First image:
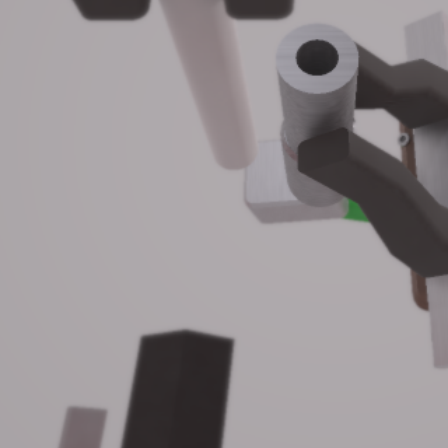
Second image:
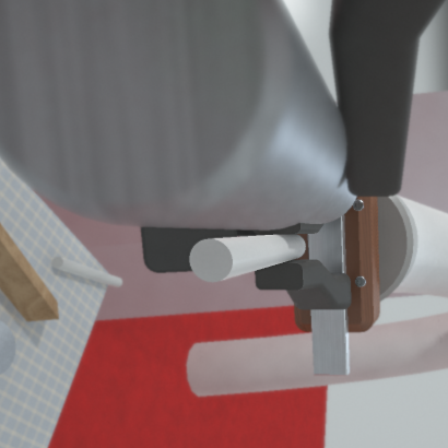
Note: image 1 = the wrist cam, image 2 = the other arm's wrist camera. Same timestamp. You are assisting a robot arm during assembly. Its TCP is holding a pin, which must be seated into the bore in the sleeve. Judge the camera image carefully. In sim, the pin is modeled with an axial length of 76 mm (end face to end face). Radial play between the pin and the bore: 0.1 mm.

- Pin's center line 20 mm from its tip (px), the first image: (221, 99)
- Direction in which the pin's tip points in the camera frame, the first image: [-0.03, 0.44, 0.90]
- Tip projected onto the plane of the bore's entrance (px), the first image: (237, 155)
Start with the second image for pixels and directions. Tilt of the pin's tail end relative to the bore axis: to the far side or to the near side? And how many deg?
1 degree to the near side
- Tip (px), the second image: (211, 260)
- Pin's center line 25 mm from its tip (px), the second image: (248, 254)
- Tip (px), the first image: (235, 148)
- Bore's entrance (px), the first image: (317, 57)
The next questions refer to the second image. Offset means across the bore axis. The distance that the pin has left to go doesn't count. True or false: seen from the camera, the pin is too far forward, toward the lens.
False
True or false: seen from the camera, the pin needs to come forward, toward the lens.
True
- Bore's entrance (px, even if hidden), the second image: (315, 178)
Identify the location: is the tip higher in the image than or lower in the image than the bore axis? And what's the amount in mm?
19 mm lower
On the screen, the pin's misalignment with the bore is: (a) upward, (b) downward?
(b) downward
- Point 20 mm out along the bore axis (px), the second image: (329, 187)
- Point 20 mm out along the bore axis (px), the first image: (315, 0)
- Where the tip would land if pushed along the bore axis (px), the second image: (205, 261)
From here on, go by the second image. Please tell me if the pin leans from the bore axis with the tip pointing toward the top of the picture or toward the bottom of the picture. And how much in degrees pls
1 degree down
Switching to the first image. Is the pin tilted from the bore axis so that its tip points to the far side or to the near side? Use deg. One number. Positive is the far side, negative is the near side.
-1
